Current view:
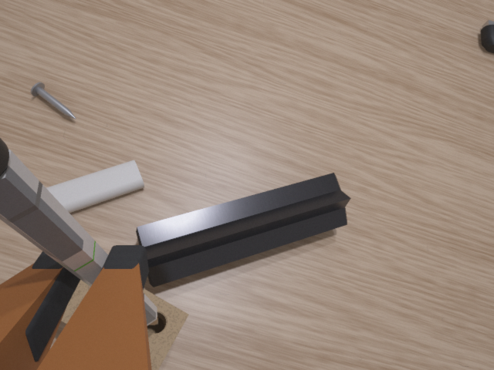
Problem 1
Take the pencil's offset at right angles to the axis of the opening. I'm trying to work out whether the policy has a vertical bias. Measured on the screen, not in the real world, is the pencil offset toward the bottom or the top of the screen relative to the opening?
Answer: Bottom
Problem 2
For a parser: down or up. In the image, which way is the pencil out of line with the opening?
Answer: down
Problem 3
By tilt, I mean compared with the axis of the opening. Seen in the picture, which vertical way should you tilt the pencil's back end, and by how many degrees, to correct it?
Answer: Down, 6°
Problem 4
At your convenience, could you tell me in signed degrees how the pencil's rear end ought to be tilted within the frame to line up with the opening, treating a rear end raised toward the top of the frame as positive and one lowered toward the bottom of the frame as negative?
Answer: -6°
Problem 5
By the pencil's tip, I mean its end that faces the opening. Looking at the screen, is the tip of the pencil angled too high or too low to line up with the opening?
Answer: Too low
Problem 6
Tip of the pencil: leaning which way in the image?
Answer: Right
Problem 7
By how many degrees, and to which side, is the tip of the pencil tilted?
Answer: 12° to the right
